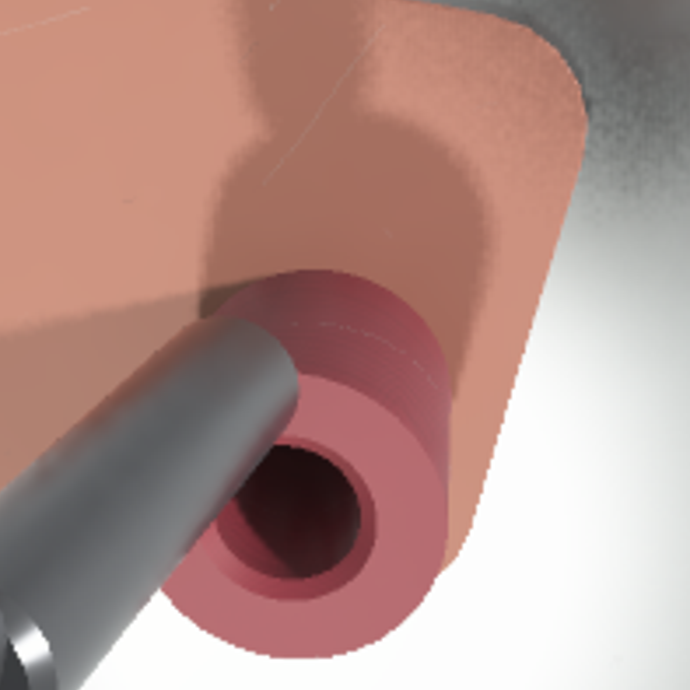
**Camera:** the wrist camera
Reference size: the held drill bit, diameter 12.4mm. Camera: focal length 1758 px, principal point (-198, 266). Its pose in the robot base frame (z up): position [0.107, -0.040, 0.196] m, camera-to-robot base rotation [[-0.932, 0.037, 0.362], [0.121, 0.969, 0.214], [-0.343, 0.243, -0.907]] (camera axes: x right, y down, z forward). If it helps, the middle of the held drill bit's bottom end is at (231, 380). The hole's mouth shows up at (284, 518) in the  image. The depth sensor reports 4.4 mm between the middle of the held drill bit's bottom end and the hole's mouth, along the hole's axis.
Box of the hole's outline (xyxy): [211, 450, 359, 585]
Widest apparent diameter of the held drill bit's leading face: 115 px
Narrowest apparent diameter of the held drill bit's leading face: 103 px
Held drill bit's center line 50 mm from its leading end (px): (16, 607)
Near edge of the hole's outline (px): (305, 454)
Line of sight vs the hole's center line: 23 degrees
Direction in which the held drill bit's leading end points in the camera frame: [0.48, -0.24, 0.84]
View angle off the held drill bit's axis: 23 degrees
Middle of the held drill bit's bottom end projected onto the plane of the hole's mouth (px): (237, 365)
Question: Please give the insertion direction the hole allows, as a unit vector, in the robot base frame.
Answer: [0.00, 0.00, -1.00]
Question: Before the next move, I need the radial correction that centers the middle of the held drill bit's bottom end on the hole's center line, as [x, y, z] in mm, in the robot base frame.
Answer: [-3.2, 14.7, 0.0]
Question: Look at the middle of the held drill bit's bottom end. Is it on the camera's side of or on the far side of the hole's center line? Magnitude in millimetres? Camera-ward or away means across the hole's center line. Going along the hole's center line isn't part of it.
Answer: Camera's side, 12.7 mm
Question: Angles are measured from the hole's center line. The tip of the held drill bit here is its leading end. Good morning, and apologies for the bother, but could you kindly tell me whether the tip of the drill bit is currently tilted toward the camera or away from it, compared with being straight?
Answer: Toward
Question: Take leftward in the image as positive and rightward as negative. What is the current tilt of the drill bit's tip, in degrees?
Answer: -8°
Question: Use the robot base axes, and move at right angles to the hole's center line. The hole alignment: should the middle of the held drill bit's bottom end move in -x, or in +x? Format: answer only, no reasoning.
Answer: -x
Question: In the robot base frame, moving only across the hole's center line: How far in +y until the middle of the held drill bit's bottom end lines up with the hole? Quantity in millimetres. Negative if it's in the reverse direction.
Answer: 14.7
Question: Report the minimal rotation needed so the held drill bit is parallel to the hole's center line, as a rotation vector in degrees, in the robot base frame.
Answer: [-1, -9, 0]
